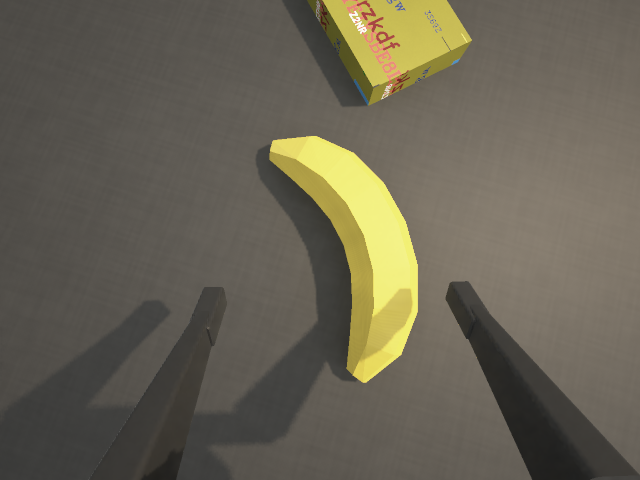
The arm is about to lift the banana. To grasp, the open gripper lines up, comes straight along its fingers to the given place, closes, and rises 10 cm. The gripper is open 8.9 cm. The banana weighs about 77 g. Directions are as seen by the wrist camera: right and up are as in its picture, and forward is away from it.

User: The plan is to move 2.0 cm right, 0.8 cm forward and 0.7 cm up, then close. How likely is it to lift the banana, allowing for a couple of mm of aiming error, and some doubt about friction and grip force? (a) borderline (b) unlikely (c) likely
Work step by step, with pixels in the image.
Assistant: Open fingertips: [278, 276] and [486, 272]
Their height above the table: 3.7 cm
Way in: clear.
Between the pads: nothing. They close 0.7 cm short of it.
Answer: b
